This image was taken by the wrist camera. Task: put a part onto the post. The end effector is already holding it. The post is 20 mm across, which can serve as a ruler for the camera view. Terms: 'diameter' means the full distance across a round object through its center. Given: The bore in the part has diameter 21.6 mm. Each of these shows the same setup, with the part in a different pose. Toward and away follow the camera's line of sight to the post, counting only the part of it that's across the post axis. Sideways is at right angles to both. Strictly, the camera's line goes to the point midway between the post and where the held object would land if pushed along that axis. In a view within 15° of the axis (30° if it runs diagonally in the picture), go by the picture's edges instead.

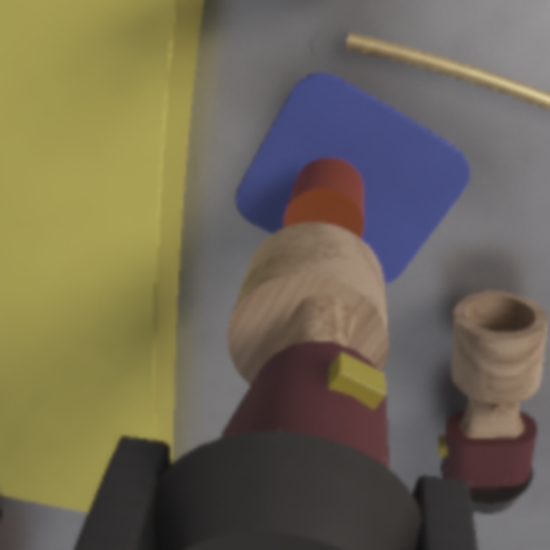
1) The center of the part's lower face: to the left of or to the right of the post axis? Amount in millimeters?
0.0 mm
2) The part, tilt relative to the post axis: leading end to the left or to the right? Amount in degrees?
left, 1°
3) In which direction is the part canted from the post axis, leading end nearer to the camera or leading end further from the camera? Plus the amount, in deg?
0°
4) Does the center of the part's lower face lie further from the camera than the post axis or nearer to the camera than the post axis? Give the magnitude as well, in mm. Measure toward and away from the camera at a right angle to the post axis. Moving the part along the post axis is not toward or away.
further, 2.4 mm
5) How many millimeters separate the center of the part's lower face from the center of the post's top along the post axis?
28.0 mm

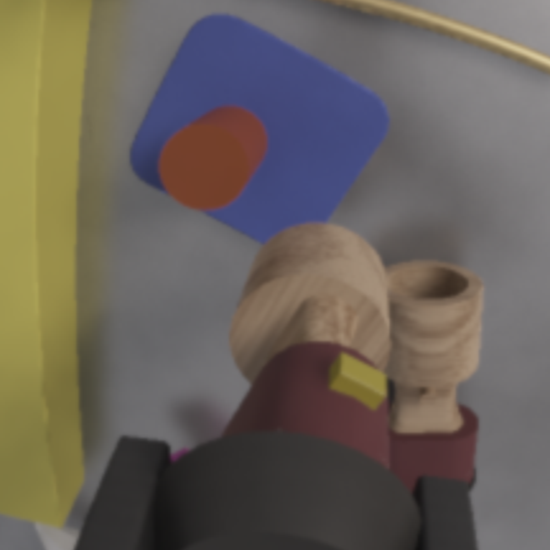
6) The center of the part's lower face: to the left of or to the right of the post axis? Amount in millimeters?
right, 32.8 mm
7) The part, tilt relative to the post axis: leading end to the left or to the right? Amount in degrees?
left, 1°
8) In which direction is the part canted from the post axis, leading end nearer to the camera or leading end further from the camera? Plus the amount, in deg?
nearer, 3°
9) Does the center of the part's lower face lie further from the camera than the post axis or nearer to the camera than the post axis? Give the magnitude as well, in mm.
further, 10.2 mm
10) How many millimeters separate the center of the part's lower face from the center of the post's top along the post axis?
11.1 mm

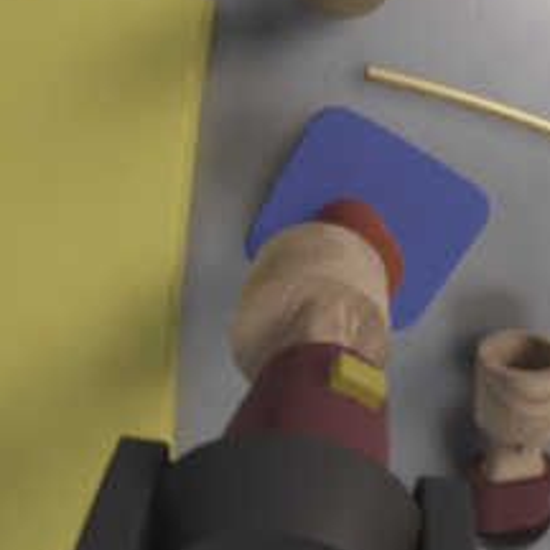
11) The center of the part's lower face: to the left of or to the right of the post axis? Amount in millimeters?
left, 10.2 mm
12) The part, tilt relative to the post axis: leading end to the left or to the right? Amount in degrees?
right, 9°
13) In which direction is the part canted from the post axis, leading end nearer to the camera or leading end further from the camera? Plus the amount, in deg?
nearer, 2°
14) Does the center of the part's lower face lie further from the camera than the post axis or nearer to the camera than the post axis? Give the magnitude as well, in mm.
nearer, 4.3 mm
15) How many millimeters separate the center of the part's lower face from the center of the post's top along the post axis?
11.5 mm

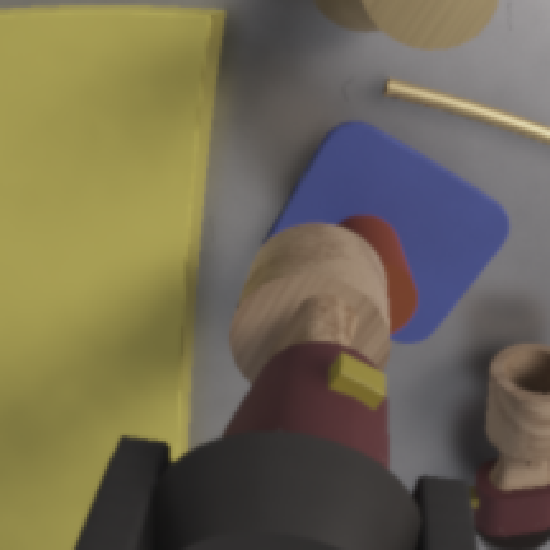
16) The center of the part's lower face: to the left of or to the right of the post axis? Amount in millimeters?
left, 11.8 mm
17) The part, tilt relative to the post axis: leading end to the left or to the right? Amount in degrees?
right, 6°
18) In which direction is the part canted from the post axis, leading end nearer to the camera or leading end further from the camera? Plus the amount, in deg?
further, 1°
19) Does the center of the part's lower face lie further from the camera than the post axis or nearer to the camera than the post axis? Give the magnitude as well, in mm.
nearer, 9.8 mm
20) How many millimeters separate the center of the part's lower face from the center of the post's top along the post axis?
6.2 mm

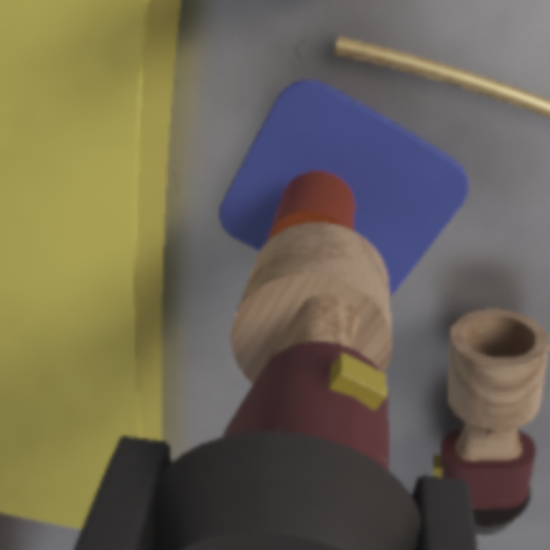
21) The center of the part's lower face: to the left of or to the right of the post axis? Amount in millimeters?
right, 3.4 mm
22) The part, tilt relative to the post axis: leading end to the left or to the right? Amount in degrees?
0°
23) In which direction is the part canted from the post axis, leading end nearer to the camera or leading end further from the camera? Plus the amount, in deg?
further, 2°
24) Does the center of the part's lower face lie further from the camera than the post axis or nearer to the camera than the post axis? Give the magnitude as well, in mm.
further, 0.1 mm
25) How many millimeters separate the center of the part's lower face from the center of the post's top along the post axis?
15.3 mm

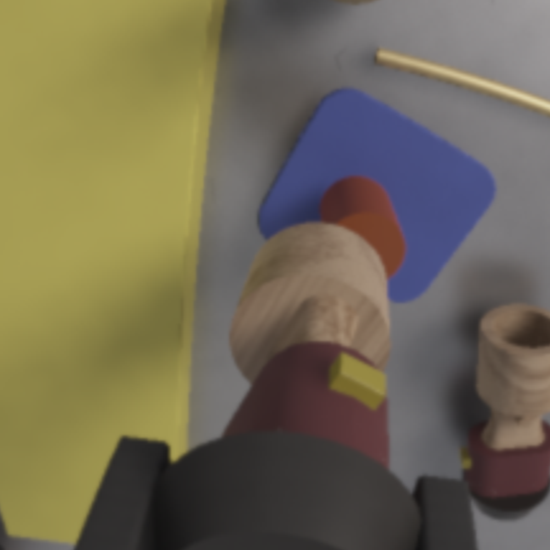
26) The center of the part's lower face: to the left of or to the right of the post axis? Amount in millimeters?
left, 11.6 mm
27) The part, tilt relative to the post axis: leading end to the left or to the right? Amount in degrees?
right, 5°
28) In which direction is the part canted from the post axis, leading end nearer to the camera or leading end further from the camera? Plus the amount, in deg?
further, 1°
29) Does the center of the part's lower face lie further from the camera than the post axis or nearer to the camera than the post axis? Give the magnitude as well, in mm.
nearer, 3.1 mm
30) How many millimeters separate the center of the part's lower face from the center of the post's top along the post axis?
20.4 mm
